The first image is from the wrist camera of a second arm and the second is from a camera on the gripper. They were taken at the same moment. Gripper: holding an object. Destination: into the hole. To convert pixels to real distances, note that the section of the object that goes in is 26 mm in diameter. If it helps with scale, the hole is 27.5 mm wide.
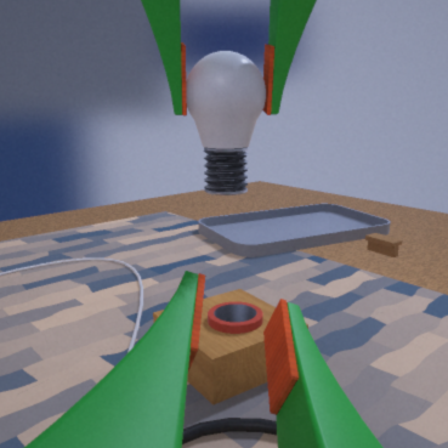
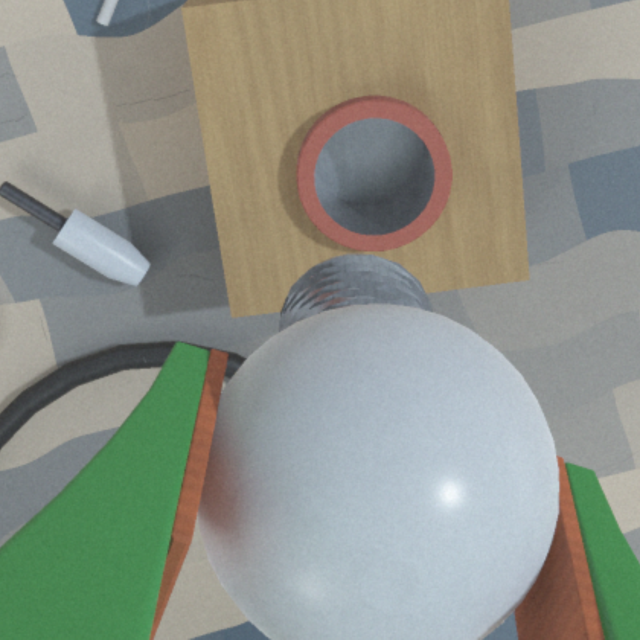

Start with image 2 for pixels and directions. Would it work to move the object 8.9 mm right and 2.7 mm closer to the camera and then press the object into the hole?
Yes. It's already straight, so go ahead.
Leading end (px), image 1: (226, 191)
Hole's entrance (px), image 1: (235, 312)
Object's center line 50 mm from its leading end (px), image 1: (225, 102)
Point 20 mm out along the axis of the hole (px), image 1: (235, 283)
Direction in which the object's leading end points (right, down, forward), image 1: [0.00, 0.96, 0.27]
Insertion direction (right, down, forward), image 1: [0.00, 0.96, 0.27]
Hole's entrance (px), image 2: (374, 177)
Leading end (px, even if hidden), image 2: (355, 324)
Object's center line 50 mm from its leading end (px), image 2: (374, 467)
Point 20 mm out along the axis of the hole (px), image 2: (380, 201)
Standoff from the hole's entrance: 80.1 mm
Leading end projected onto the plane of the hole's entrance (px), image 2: (338, 196)
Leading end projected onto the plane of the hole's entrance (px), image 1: (227, 318)
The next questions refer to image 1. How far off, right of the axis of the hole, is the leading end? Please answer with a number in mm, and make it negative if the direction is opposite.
-5.3
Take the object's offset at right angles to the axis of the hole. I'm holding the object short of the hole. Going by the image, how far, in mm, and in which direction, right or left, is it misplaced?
5.3 mm, left
